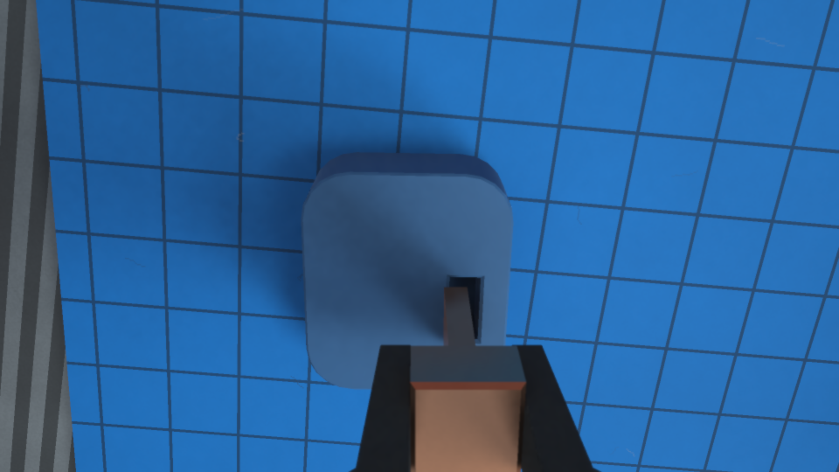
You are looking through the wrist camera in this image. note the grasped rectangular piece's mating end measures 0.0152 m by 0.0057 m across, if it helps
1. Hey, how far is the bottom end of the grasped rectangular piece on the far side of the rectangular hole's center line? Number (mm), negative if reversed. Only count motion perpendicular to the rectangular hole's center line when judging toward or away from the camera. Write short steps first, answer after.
Tip at [455, 314], rectangular hole at [464, 310]
Gap along the axis ≈ 0.2 mm
Pushed straight in, it lands at [455, 314]
Its miss has a component of 3.6 px away from the camera
Scale that way ≈ 3.59 px/mm
Offset = 3.6 / 3.59 = 1.0 mm
Answer: 1.0
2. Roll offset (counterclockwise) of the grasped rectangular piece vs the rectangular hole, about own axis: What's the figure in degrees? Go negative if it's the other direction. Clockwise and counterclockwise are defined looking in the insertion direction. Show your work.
Across its tip, its midline runs from [443, 314] to [466, 314]
Matched to the rectangular hole, that would run from [443, 314] to [466, 315]
So it's rolled about 1° counterclockwise
Answer: 1
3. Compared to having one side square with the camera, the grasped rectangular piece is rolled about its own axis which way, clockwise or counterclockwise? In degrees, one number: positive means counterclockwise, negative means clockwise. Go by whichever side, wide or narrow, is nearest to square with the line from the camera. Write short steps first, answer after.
Across its tip, its midline runs from [443, 314] to [466, 314]
Square to the camera, that would run from [443, 316] to [466, 313]
So it's rolled about 6° clockwise
Answer: -6
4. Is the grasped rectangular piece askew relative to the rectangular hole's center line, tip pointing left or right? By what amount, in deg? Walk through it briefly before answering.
Tip at [455, 314]
30 mm back along its center line: [461, 378]
If it were straight, that would be at [461, 378]
The difference has a component of 0.0 px right
At about 4.7 px/mm, that's 0.0 / 4.7 = 0.0 mm
Its back end leans asin(0.0 / 30) = 0° that way
Answer: 0°
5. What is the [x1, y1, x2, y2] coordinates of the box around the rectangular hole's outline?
[447, 278, 481, 340]
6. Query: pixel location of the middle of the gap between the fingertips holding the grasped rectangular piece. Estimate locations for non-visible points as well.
[460, 375]
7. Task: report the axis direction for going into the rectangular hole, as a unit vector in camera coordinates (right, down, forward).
[0.00, -0.35, 0.94]
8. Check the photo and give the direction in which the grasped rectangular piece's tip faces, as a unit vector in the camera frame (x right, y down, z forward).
[0.00, -0.35, 0.94]
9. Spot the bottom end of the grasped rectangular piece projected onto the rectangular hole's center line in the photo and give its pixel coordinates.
[464, 310]
